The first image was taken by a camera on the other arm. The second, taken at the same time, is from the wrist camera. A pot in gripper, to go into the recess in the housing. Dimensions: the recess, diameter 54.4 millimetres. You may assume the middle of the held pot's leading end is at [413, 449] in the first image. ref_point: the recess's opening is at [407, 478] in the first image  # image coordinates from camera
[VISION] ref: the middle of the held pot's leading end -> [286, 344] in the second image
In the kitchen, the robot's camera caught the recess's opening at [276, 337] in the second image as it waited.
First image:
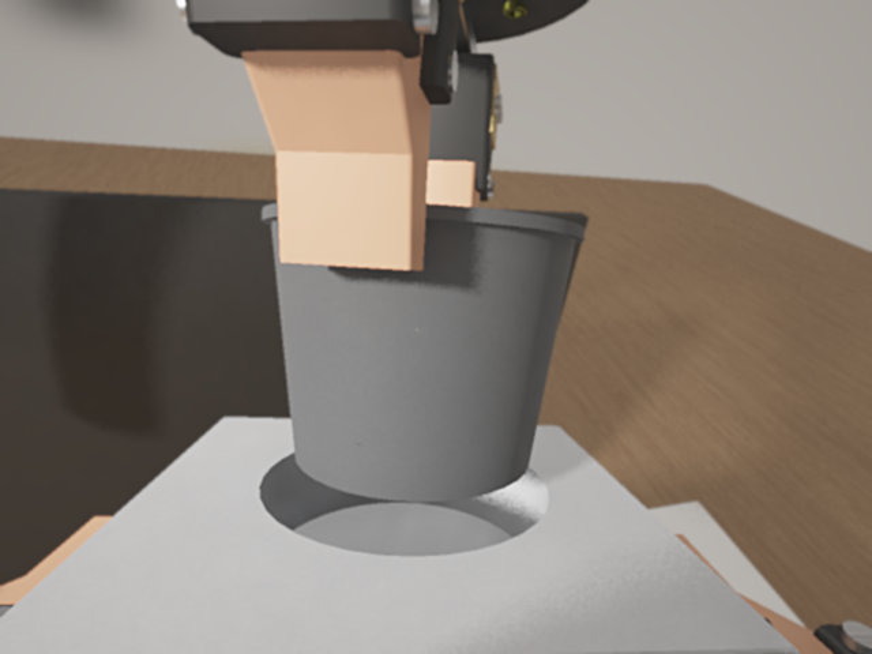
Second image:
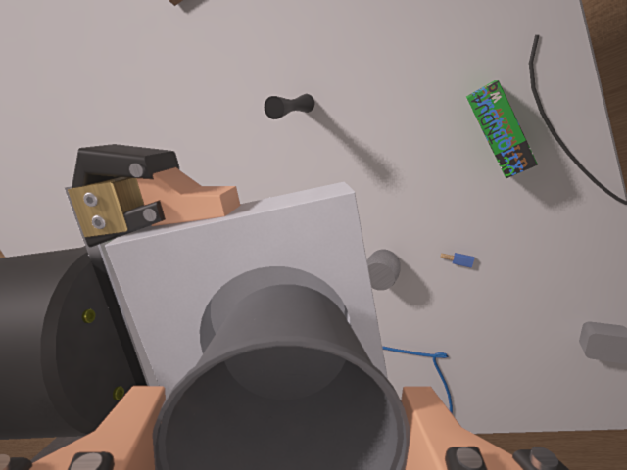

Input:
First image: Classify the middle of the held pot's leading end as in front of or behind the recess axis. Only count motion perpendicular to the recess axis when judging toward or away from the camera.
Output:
behind
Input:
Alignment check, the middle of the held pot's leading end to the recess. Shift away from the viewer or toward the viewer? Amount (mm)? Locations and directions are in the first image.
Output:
3.3 mm toward
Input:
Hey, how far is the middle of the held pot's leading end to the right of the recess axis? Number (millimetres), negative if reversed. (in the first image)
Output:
1.0
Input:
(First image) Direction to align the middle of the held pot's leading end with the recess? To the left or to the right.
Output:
left
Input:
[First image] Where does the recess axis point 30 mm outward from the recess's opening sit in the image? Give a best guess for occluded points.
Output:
[415, 325]
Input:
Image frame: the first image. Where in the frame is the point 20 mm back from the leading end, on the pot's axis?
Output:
[418, 351]
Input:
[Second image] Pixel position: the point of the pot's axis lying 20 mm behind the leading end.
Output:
[285, 383]
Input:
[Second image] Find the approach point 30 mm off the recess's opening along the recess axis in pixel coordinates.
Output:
[272, 395]
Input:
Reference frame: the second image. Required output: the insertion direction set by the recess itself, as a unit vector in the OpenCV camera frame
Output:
[-0.07, -0.26, 0.96]
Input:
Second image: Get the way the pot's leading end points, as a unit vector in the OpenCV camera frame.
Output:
[-0.07, -0.26, 0.96]
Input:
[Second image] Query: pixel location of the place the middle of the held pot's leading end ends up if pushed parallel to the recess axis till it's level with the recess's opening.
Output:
[286, 337]
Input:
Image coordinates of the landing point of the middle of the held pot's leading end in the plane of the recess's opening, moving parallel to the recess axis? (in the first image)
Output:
[412, 471]
